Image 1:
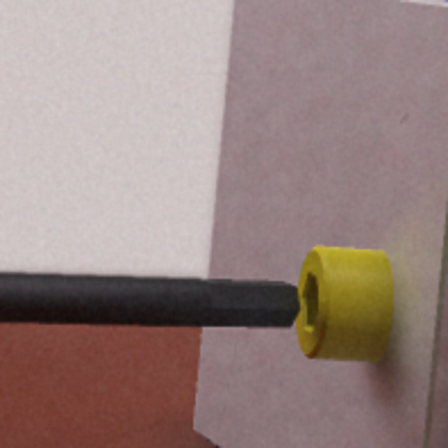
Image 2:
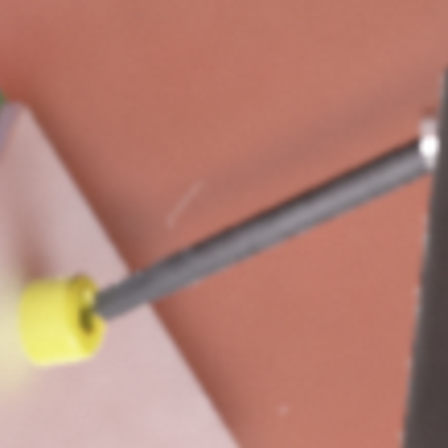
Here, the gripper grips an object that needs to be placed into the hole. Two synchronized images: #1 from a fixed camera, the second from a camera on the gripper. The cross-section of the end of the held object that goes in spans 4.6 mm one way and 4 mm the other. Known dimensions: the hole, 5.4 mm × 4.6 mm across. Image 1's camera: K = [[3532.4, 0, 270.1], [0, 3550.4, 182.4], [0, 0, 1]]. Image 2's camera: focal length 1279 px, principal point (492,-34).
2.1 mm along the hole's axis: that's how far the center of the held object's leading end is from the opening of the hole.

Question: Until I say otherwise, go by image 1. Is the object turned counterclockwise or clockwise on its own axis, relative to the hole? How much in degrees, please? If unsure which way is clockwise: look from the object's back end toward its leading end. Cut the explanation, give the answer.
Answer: clockwise, 4°

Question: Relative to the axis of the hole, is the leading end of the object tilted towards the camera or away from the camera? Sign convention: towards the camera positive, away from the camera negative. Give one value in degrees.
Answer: -19

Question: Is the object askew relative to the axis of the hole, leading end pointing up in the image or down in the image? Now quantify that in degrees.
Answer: up, 2°

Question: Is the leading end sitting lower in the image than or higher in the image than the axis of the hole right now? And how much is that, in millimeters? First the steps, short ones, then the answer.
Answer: Leading end at (289,304), hole at (310,302)
Gap along the axis ≈ 2.1 mm
Pushed straight in, it lands at (311,306)
Its miss has a component of 4.1 px down in the image
Scale that way ≈ 10.84 px/mm
Offset = 4.1 / 10.84 = 0.4 mm
=> lower, 0.4 mm

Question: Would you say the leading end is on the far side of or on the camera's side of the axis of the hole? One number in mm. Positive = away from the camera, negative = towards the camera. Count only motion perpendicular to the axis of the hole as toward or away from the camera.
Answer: -0.5
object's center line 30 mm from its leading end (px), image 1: (8,297)
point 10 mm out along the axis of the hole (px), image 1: (205,294)
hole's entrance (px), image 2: (87,313)
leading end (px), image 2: (101,306)
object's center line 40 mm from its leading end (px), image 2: (357,186)
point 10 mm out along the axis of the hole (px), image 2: (161,301)
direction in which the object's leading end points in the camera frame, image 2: [-0.84, 0.43, 0.32]
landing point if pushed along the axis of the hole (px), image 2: (86,309)

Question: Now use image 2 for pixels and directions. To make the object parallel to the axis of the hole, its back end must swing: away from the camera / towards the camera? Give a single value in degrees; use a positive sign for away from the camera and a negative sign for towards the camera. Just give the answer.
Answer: 15

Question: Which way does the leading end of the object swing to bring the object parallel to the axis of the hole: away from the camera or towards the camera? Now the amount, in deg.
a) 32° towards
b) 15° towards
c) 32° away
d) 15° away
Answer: b

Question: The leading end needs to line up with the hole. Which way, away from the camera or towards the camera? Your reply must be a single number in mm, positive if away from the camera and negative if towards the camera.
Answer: 0.2

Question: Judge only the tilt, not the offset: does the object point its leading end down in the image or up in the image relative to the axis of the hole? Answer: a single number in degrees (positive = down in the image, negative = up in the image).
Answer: 13
